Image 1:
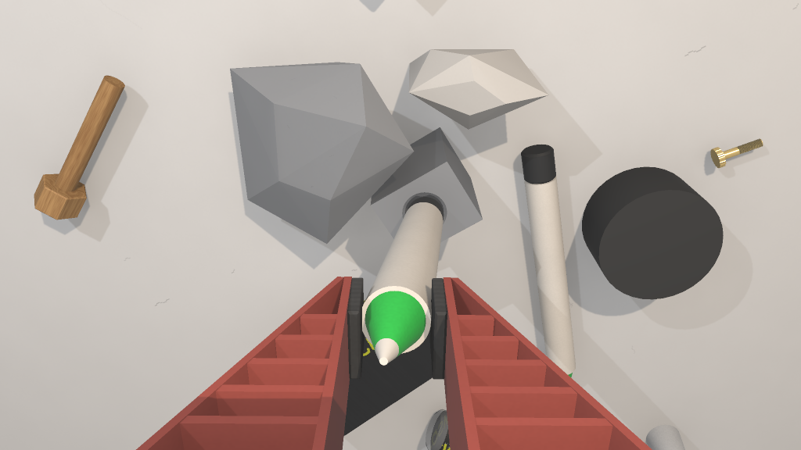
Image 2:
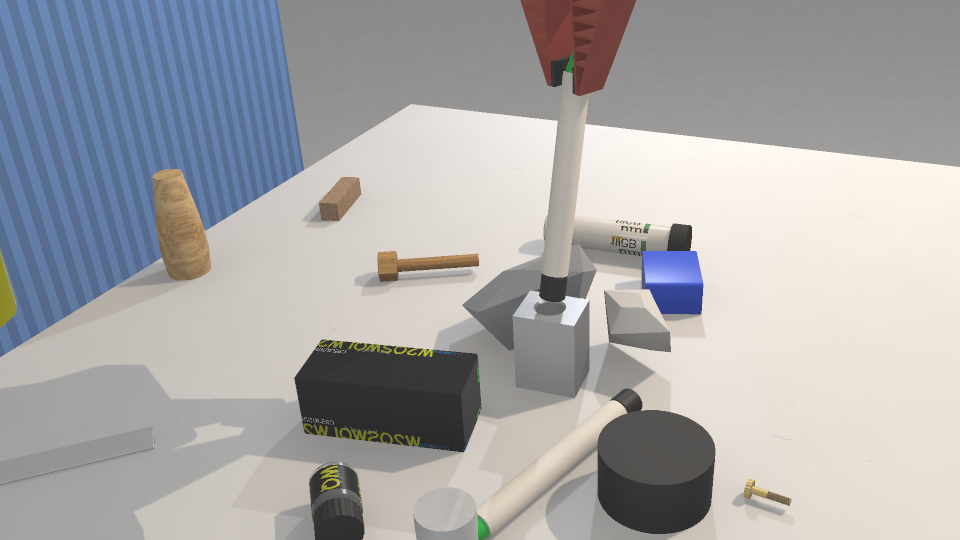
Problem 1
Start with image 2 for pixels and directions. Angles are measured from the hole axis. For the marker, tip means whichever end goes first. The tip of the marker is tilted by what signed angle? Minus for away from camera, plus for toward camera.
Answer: +13°
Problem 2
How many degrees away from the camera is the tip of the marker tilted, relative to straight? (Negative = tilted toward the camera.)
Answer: -13°
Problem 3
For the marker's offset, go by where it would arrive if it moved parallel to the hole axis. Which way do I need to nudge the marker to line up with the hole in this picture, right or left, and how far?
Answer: Left, 1.3 mm
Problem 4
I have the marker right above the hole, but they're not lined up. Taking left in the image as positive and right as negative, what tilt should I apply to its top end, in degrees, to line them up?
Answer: 7°
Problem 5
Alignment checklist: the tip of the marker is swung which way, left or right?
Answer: left
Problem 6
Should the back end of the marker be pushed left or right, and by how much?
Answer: Left, 7°
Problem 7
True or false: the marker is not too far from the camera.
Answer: False
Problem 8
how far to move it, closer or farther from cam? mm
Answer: closer, 0.9 mm
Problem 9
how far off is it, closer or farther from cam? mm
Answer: farther, 0.9 mm
